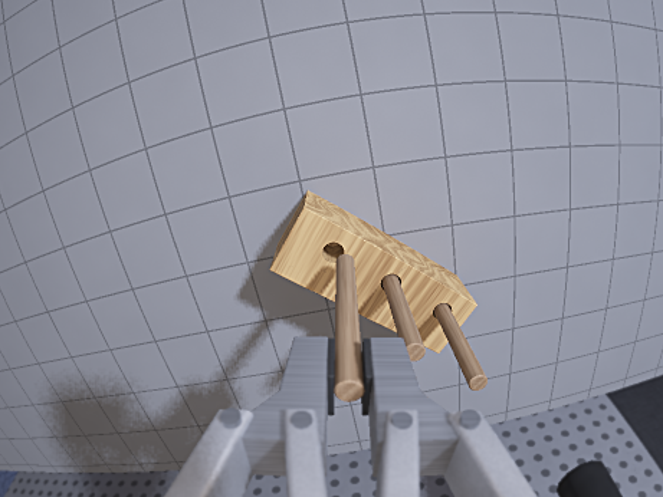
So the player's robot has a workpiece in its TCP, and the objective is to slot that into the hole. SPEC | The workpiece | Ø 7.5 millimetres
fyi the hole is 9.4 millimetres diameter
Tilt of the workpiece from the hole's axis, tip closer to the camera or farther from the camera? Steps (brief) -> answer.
If it were straight, the workpiece would be seen about 22° from end-on
It's seen about 25° from end-on
Its rear end leans 25 - 22 = 3° farther from the camera, so its tip points closer to the camera
So: closer
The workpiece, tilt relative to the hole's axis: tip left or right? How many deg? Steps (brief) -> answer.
Tip at [345, 261]
50 mm back along its center line: [347, 333]
If it were straight, that would be at [353, 325]
The difference has a component of 6.2 px left
At about 3.39 px/mm, that's 6.2 / 3.39 = 1.8 mm
Its rear end leans asin(1.8 / 50) = 2° that way, so its tip points right
So: right, 2 degrees
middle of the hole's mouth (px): [333, 252]
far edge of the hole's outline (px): [334, 262]
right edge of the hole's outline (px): [344, 251]
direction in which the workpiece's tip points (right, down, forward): [-0.02, -0.54, 0.84]
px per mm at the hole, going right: 2.4
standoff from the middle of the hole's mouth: 9.6 mm
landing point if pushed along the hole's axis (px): [344, 253]
